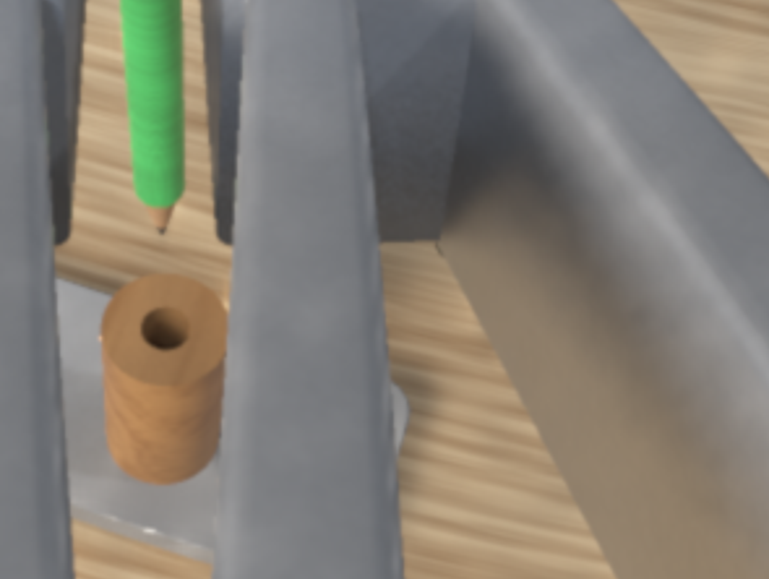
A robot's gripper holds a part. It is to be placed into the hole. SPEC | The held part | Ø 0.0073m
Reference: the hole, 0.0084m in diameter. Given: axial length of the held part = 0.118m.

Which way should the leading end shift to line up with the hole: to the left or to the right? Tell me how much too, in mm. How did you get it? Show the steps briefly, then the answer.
Leading end at [162, 232], hole at [165, 328]
Gap along the axis ≈ 31.1 mm
Pushed straight in, it lands at [160, 328]
Its miss has a component of 5.7 px to the left
Scale that way ≈ 6.02 px/mm
Offset = 5.7 / 6.02 = 0.9 mm
So: Right, 0.9 mm
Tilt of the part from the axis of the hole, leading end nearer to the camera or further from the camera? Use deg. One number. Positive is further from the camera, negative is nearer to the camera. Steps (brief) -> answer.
Leading end at [162, 232]
50 mm back along its center line: [153, 45]
If it were straight, that would be at [166, 18]
The difference has a component of 25.5 px nearer to the camera
At about 6.32 px/mm, that's 25.5 / 6.32 = 4.0 mm
Its top leans asin(4.0 / 50) = 5° that way, so its leading end points further from the camera
So: 5
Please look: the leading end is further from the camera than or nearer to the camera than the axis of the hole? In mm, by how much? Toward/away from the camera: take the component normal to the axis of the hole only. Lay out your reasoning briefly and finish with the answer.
Leading end at [162, 232], hole at [165, 328]
Gap along the axis ≈ 31.1 mm
Pushed straight in, it lands at [160, 328]
Its miss has a component of 0.2 px further from the camera
Scale that way ≈ 5.19 px/mm
Offset = 0.2 / 5.19 = 0.0 mm
So: 0.0 mm
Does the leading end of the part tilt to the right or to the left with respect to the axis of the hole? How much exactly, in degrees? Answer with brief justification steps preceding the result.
Leading end at [162, 232]
50 mm back along its center line: [153, 45]
If it were straight, that would be at [166, 18]
The difference has a component of 12.2 px to the left
At about 8.26 px/mm, that's 12.2 / 8.26 = 1.5 mm
Its top leans asin(1.5 / 50) = 2° that way, so its leading end points to the right
So: Right, 2°
